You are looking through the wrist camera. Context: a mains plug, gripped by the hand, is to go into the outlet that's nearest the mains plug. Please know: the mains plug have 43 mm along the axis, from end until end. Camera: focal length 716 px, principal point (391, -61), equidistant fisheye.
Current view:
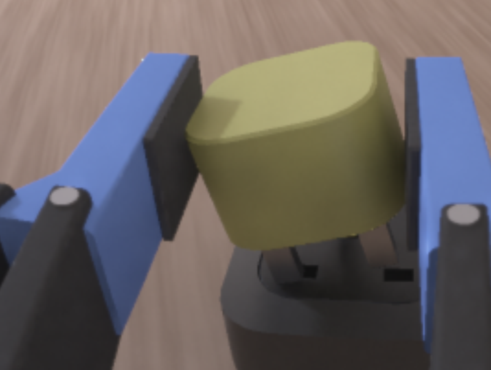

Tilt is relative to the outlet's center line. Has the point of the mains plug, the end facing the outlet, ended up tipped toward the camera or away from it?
Toward the camera

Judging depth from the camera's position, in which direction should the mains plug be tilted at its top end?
Toward the camera's position

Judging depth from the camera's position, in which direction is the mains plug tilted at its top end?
Away from the camera's position

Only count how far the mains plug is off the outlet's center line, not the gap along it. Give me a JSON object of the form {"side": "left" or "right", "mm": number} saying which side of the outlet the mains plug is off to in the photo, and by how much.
{"side": "left", "mm": 3.1}

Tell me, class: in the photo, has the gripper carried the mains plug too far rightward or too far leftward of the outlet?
It has carried it too far leftward.

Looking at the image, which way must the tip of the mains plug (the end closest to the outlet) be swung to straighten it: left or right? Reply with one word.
left

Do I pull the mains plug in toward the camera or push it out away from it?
Push it out away from the camera, 2.9 mm.

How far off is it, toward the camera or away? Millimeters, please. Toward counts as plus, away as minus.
+2.9 mm

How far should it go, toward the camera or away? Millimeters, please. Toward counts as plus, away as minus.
-2.9 mm
